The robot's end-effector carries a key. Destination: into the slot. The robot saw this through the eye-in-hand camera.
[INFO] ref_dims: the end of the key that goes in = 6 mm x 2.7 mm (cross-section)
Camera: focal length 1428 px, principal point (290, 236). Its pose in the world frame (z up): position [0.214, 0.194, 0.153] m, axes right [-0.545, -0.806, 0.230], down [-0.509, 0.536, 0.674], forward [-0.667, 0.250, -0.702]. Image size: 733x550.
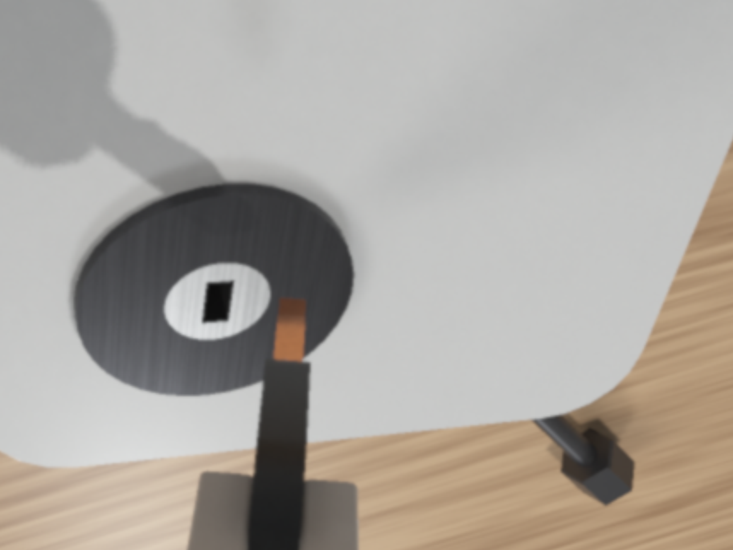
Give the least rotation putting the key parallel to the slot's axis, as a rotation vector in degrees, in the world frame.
[0, -26, 0]

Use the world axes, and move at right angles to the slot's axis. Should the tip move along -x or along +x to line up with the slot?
-x

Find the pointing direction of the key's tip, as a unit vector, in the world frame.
[-0.44, 0.00, -0.90]

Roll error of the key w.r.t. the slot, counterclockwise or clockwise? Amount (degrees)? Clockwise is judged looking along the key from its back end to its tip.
Counterclockwise, 1°

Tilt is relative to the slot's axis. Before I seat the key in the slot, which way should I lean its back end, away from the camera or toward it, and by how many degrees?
Away from the camera, by 24 degrees.

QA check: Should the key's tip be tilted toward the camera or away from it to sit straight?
The tip should be tilted 24° toward the camera.

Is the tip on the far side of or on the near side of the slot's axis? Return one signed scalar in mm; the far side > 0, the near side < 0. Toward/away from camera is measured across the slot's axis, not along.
-7.0

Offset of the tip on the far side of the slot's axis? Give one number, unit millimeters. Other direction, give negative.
-7.0

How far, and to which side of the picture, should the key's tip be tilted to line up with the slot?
10° to the left

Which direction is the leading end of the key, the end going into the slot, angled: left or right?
right

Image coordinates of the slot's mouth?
(217, 301)

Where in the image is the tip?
(292, 306)

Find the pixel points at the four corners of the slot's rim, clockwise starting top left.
(206, 282), (234, 279), (228, 321), (201, 323)

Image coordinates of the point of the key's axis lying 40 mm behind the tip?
(275, 525)

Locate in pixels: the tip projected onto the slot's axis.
(236, 368)

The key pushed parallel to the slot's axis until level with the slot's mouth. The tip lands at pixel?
(270, 240)
